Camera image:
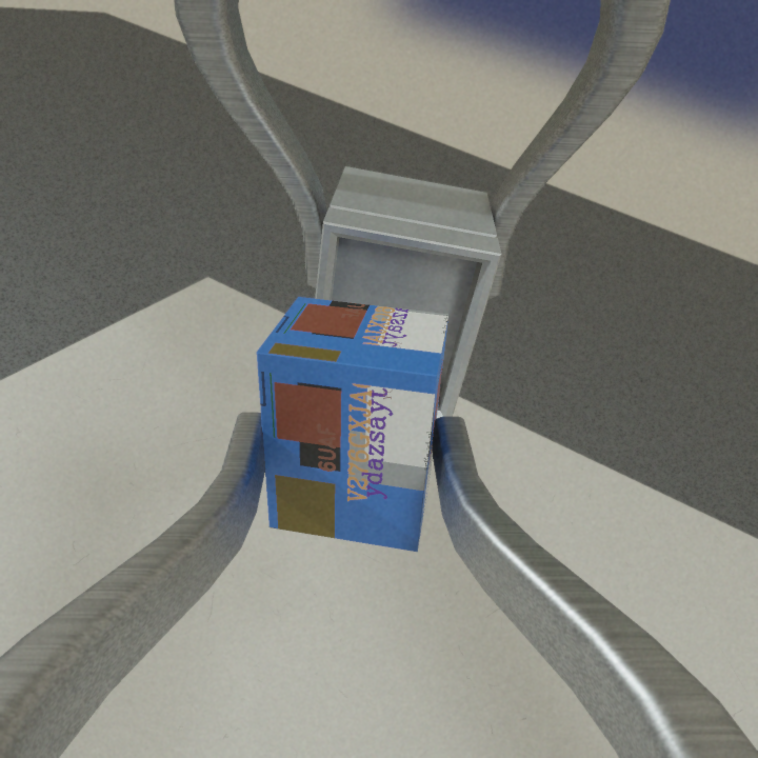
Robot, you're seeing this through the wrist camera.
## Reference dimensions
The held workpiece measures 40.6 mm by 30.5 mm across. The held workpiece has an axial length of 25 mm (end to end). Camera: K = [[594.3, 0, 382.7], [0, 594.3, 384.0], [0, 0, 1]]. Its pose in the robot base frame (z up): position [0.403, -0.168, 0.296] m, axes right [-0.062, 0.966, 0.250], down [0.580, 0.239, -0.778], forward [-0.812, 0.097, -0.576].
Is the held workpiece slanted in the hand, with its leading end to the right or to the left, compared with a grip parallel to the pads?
Right
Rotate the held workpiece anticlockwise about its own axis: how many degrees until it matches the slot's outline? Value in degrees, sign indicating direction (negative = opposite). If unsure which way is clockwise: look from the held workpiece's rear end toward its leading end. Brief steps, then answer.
Across its leading end, its midline runs from (301, 382) to (438, 400)
Matched to the slot, that would run from (301, 374) to (437, 407)
So it's rolled about 7° anticlockwise
Answer: -7
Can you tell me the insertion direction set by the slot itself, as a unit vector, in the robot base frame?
[-1.00, 0.00, 0.01]
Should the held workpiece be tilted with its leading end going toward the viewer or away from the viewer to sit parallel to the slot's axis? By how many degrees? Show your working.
If it were straight, the held workpiece would be seen about 37° from end-on
It's seen about 33° from end-on
Its rear end leans 37 - 33 = 4° toward the viewer, so its leading end points away from the viewer
Answer: Toward, 4°
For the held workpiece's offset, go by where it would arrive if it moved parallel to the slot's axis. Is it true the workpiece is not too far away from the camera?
No
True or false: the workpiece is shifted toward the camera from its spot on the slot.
False
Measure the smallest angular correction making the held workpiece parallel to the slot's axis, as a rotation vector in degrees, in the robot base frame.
[0, 3, 7]
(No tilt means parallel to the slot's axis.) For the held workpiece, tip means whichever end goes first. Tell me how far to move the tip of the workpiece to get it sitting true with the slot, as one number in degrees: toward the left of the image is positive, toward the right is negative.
7°
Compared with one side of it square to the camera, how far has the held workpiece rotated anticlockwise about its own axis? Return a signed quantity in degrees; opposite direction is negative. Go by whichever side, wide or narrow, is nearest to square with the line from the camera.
15
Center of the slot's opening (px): (393, 334)
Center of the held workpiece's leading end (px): (369, 391)
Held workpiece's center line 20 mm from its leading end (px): (348, 445)
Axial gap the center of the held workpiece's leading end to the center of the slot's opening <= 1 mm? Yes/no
No
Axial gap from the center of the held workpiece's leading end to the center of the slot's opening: 19.0 mm
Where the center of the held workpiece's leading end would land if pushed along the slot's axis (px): (375, 344)
